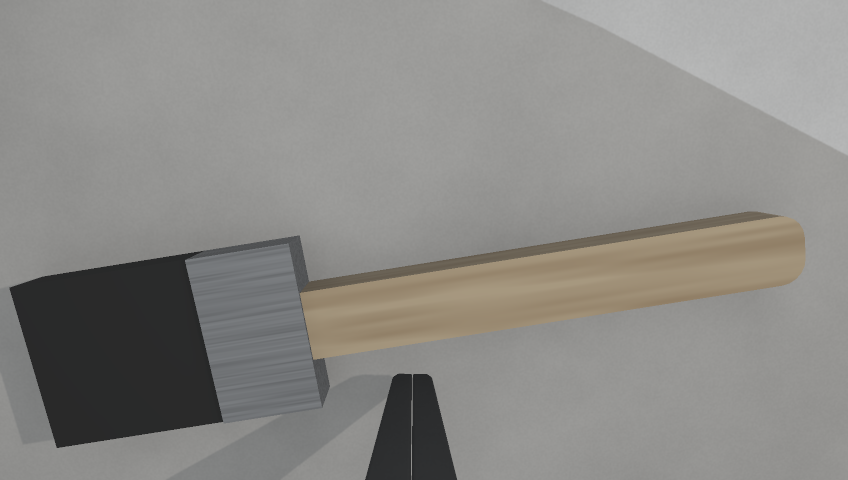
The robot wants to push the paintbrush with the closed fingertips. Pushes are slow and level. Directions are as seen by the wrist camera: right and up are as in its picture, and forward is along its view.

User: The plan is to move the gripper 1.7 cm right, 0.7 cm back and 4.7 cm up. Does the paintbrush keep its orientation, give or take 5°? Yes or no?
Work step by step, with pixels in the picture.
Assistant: The push goes from [412, 379] to [476, 204].
In the picture, it goes mostly up.
The center of mass is at [340, 315].
The push's line passes right of the center of mass.
Pushing up, right of the center of mass, turns it counterclockwise.
Answer: No

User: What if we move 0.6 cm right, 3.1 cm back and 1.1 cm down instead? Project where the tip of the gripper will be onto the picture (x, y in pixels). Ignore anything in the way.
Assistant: [439, 470]
